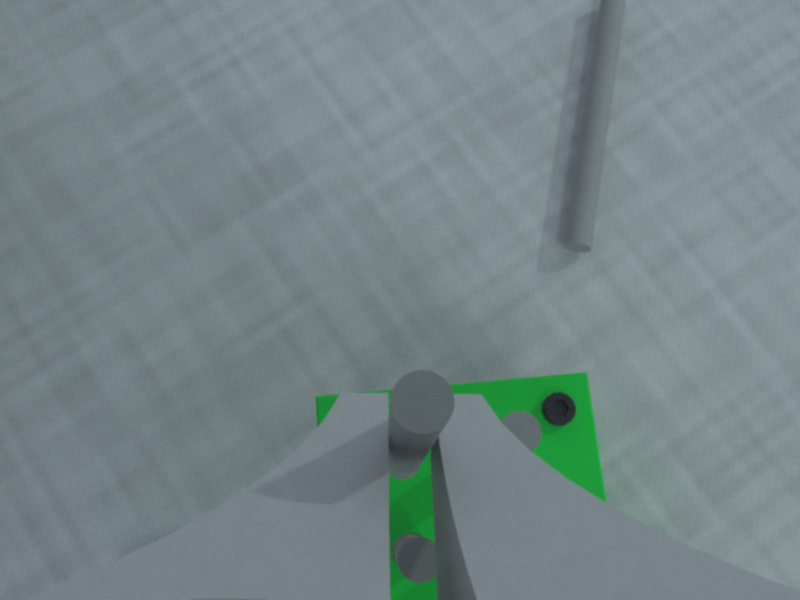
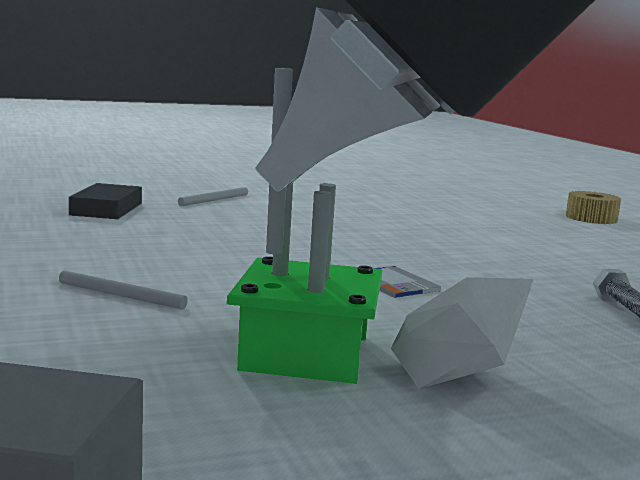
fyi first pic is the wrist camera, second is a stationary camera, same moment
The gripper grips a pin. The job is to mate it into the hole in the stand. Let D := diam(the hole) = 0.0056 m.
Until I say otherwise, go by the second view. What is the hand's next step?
It's lined up and straight, so push it straight in.
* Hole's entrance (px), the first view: x=402, y=460
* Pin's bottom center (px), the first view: x=404, y=455
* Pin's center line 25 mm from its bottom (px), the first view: x=410, y=437
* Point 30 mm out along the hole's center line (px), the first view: x=408, y=442
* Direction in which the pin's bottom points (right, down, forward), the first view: [-0.02, 0.25, 0.97]
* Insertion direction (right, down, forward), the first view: [-0.02, 0.25, 0.97]
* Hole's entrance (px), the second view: x=272, y=285
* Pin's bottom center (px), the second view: x=274, y=252
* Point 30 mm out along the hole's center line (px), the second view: x=277, y=188
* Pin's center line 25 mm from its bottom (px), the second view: x=278, y=169
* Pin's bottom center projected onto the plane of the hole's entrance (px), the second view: x=272, y=285
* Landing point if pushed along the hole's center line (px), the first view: x=403, y=460
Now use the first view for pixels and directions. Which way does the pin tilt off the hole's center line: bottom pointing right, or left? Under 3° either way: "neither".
neither
